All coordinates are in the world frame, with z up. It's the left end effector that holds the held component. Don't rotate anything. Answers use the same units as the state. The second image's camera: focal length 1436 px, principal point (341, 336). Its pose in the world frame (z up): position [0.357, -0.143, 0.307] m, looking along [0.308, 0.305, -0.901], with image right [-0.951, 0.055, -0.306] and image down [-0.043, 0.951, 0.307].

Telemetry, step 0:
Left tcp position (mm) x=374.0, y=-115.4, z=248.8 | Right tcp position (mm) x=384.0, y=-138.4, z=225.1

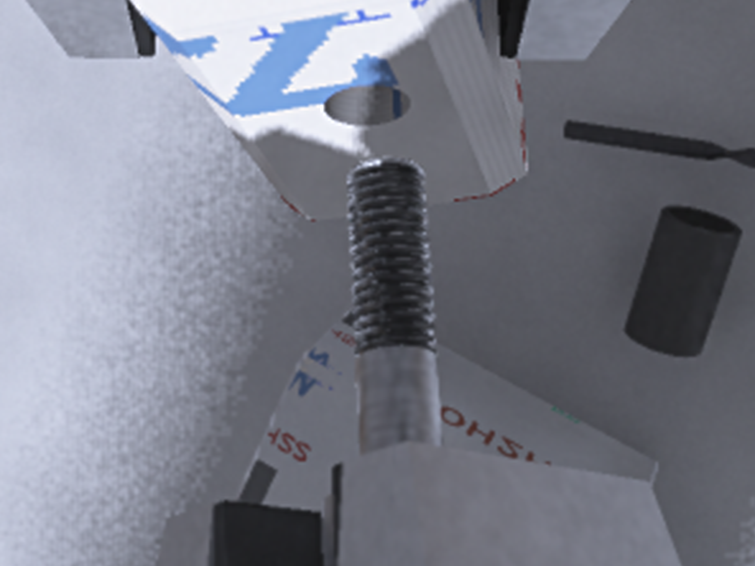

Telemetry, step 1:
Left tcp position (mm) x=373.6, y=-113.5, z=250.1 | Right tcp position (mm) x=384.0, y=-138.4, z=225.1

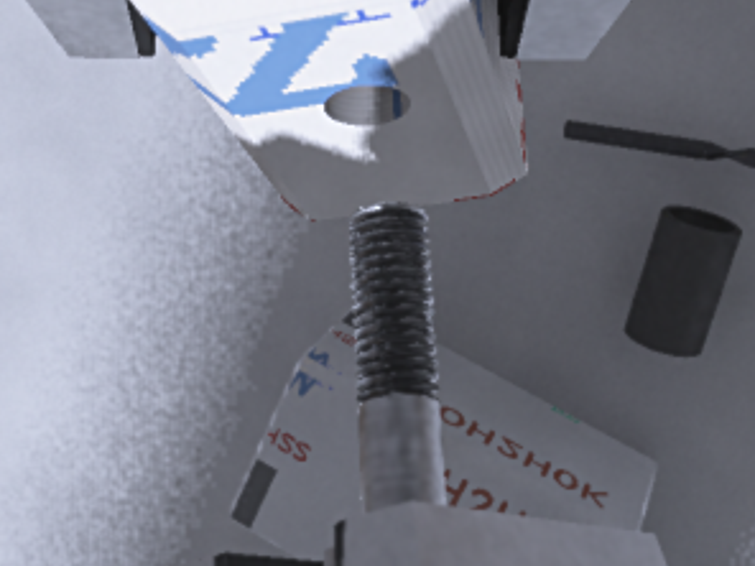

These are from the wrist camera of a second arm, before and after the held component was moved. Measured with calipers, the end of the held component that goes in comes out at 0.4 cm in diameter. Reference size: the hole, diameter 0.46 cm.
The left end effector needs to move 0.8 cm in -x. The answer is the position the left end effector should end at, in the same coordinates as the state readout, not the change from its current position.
x=365.6, y=-113.5, z=250.1
